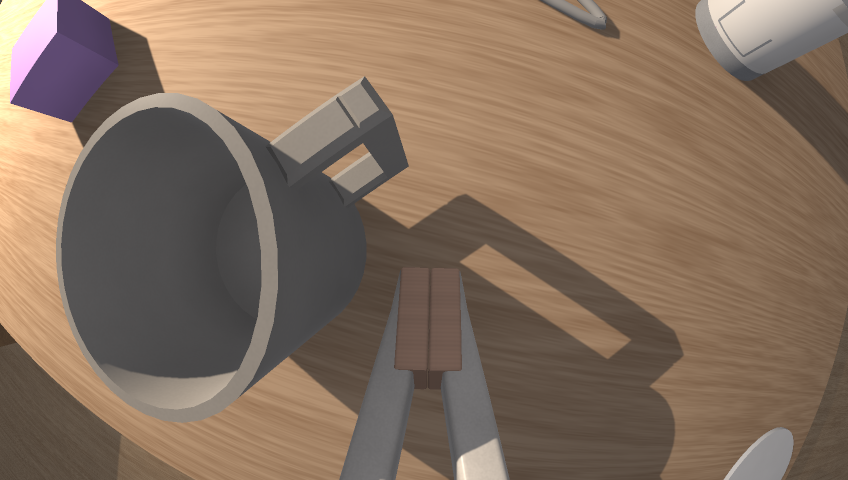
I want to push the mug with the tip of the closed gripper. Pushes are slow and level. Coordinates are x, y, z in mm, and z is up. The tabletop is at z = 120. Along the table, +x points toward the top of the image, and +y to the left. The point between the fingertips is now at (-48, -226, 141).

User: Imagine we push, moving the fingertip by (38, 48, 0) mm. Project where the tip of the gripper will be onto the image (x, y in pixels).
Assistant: (305, 185)

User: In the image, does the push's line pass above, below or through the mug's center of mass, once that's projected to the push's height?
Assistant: Above it

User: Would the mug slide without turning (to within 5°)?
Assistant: No.

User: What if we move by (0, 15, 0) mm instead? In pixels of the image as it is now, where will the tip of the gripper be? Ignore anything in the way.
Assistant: (391, 284)
